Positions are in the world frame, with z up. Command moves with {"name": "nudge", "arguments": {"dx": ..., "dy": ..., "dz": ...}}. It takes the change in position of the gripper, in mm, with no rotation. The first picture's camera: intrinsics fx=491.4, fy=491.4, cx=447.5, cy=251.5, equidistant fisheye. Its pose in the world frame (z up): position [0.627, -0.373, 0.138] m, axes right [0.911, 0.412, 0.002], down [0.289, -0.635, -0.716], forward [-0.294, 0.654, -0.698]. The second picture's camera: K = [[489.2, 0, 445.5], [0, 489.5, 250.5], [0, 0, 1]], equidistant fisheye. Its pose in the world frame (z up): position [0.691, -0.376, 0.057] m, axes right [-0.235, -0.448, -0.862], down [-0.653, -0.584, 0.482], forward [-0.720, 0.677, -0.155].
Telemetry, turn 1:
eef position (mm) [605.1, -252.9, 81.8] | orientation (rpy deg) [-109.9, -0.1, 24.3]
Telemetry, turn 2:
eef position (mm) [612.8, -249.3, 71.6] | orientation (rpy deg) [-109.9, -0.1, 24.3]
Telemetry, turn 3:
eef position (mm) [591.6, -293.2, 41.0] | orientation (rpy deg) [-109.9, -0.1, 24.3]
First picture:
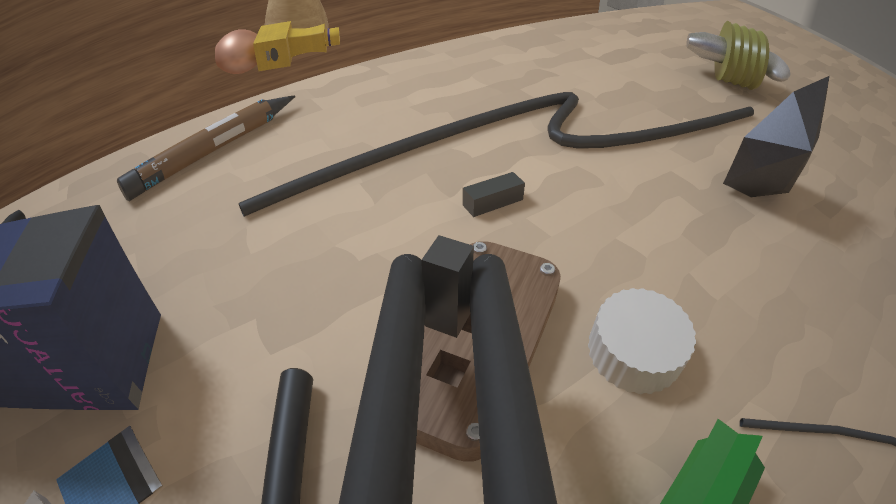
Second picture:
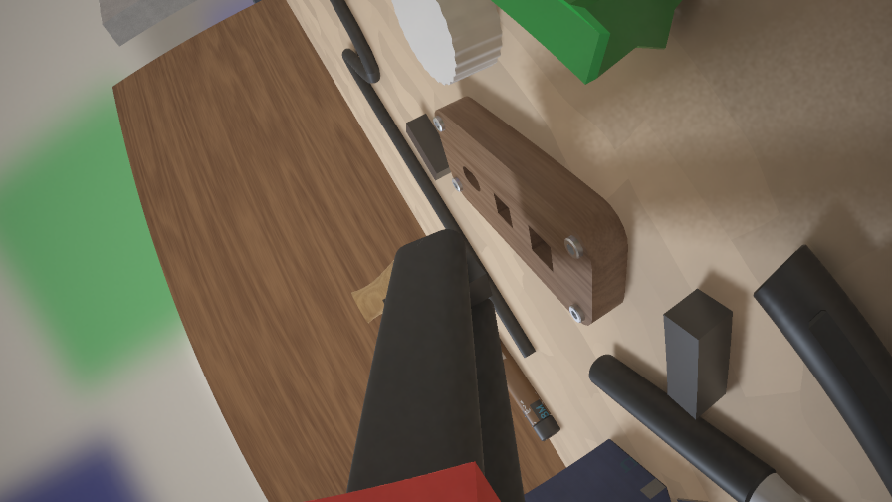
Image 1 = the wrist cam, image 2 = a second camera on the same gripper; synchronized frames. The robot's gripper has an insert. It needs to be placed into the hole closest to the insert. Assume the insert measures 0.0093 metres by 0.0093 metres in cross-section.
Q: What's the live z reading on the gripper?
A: 41.0 mm
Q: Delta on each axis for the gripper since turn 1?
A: [-13.5, -40.3, -40.8]
